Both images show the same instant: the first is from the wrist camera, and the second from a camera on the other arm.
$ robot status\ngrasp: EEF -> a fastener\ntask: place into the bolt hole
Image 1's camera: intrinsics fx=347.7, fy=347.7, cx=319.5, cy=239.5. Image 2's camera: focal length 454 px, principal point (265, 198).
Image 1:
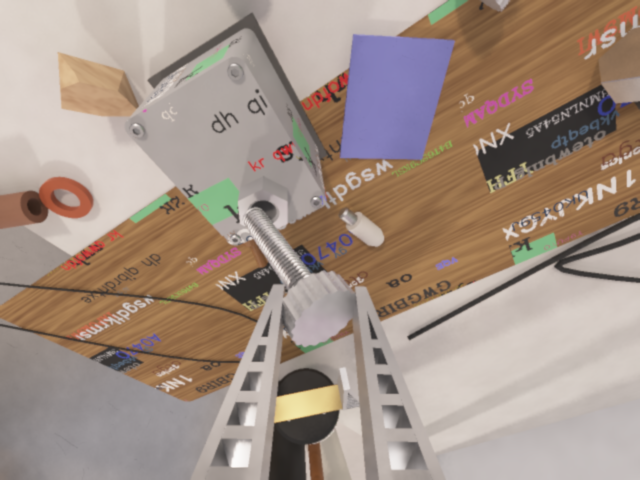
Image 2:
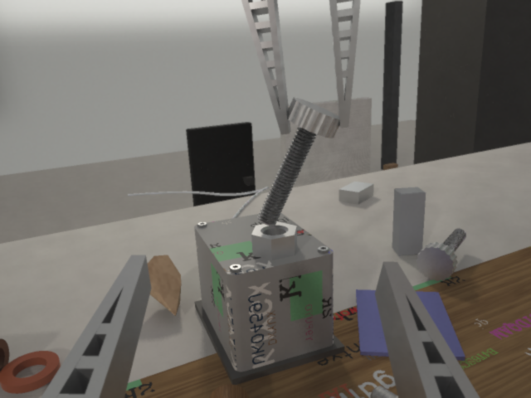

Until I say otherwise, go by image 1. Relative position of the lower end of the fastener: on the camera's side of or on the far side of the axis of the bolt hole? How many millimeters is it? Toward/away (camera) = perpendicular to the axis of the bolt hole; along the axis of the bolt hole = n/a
Camera's side, 0.5 mm
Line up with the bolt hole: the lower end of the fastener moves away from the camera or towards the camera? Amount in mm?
Away, 0.5 mm
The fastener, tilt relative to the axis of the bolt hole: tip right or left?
Left
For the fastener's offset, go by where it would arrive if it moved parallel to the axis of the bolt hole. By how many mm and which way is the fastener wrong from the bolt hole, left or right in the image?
4.8 mm left
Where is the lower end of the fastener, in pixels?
(253, 217)
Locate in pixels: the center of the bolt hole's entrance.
(263, 212)
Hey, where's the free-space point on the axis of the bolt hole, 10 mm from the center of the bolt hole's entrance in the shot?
(262, 224)
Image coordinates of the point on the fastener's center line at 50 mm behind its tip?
(299, 281)
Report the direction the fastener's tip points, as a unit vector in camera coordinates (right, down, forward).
[-0.50, -0.57, 0.65]
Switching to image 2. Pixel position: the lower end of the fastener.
(266, 221)
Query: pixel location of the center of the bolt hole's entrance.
(274, 230)
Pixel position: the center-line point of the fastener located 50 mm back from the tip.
(301, 144)
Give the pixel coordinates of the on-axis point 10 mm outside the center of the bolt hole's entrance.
(273, 213)
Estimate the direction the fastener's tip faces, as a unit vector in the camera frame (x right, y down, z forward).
[-0.39, 0.86, 0.32]
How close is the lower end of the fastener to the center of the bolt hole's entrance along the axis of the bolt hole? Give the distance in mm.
5.1 mm
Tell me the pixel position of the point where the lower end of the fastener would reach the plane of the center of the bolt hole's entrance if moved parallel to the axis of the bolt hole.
(266, 229)
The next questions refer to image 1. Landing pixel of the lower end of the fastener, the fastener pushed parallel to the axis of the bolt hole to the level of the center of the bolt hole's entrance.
(254, 211)
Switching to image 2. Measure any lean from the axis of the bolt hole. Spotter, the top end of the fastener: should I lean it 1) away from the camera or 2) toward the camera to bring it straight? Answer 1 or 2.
1
